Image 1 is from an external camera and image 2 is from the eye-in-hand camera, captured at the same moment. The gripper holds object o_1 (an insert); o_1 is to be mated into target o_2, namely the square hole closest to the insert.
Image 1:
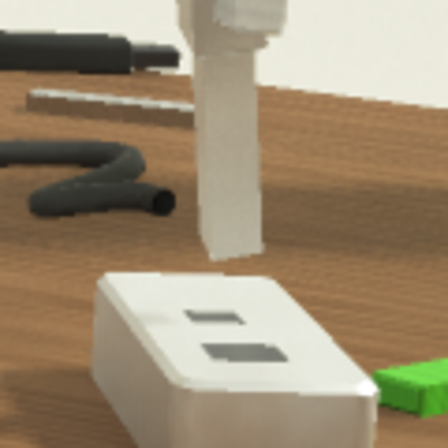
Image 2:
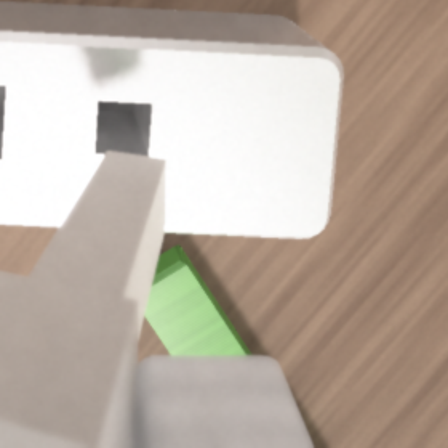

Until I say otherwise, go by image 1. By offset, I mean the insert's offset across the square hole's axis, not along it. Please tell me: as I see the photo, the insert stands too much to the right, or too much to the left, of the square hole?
Too much to the right
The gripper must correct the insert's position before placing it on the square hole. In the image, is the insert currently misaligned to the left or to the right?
To the right
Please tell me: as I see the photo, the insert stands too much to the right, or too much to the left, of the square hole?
Too much to the right
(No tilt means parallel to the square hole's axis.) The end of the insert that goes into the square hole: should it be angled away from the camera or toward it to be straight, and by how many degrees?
Toward the camera, 21.0°
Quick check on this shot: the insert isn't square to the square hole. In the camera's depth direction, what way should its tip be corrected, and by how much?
Toward the camera, 21.0°
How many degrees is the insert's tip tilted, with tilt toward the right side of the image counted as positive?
6.0°
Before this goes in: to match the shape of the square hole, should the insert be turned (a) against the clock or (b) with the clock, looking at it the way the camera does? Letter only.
b
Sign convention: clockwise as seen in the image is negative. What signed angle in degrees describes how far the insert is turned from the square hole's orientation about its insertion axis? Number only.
3.0
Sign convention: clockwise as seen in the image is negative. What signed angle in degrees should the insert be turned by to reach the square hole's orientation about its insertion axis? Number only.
-3.0
